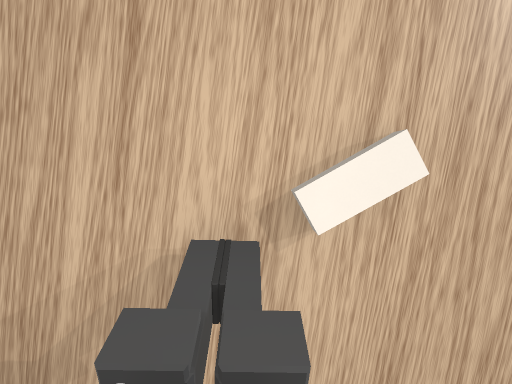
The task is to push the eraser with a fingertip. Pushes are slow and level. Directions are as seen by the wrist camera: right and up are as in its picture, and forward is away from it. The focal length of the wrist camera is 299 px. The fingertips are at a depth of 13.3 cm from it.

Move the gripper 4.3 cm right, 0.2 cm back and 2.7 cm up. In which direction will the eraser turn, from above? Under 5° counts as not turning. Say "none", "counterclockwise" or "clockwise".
none

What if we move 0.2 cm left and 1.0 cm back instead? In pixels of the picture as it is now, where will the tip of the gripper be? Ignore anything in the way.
[218, 262]
